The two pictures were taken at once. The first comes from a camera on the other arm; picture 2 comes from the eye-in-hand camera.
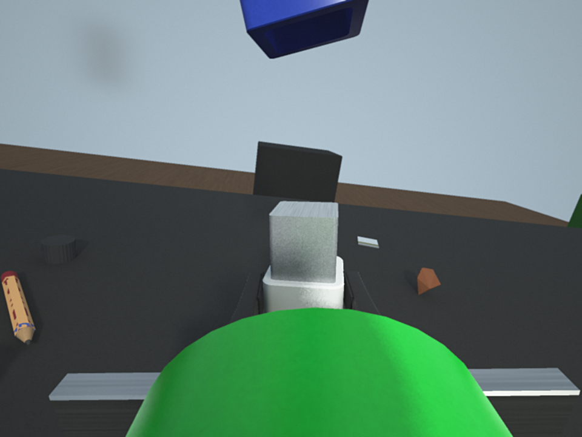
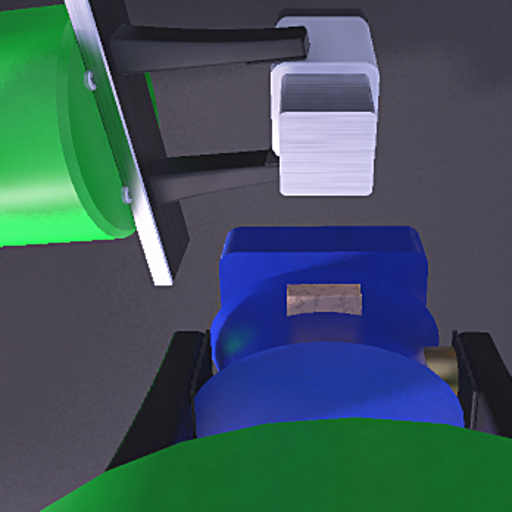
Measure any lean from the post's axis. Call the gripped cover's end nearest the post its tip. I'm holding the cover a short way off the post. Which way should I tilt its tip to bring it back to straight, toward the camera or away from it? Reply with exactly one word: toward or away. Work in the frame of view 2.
toward
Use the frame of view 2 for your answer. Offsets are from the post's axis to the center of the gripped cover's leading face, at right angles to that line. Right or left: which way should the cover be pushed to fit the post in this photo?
It should be pushed to the right.
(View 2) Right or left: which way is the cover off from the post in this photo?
It's off to the left.
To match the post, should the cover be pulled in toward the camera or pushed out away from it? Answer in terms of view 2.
Pulled in
